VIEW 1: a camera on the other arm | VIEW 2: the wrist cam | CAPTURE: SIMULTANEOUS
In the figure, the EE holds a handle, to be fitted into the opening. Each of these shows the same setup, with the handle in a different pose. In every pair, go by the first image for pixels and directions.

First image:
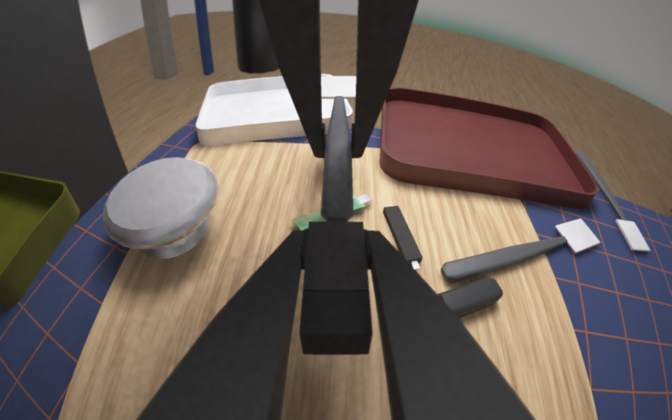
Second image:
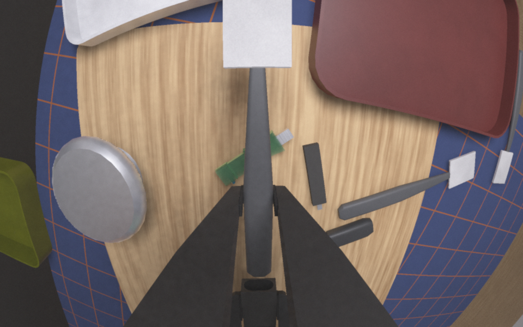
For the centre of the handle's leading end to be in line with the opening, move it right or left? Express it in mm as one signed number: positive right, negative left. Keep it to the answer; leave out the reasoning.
0
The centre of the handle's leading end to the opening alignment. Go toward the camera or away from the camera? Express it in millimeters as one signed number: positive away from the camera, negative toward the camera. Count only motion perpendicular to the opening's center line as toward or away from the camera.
0
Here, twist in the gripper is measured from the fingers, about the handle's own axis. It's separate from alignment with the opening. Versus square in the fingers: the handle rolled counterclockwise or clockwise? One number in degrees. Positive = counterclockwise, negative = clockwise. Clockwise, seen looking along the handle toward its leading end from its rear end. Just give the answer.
0

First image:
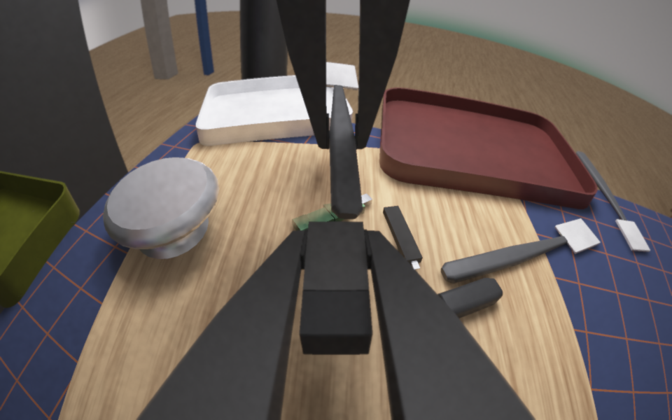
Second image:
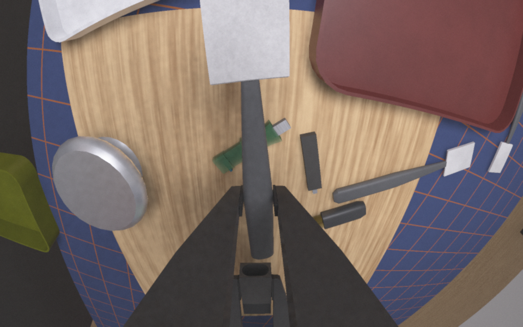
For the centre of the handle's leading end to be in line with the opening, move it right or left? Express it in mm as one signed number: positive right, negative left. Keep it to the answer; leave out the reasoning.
-5
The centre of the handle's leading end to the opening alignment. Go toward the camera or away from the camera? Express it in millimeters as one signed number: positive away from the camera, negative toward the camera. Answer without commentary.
-1
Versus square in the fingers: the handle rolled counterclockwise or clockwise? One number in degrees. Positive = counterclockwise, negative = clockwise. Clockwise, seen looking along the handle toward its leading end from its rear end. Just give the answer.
9

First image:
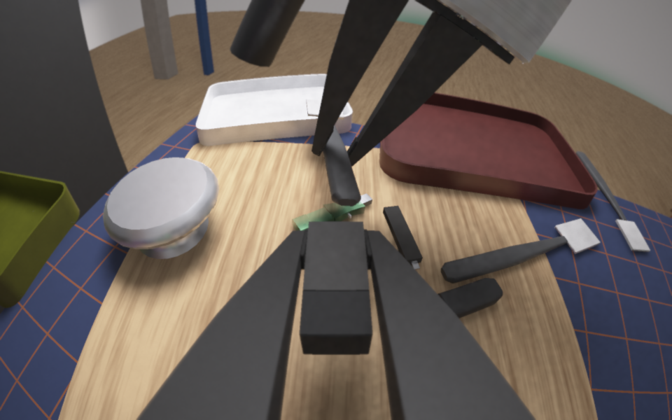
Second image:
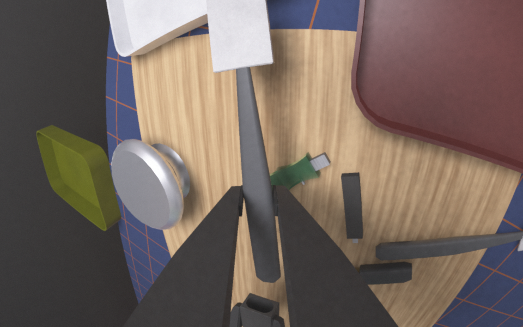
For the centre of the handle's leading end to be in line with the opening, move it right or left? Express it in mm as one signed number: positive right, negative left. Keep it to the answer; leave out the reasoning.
-6
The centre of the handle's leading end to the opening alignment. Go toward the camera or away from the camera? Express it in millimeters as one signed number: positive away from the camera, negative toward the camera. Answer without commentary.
-3
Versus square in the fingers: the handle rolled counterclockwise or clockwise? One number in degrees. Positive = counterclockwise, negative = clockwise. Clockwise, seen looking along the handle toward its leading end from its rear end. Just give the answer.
-18
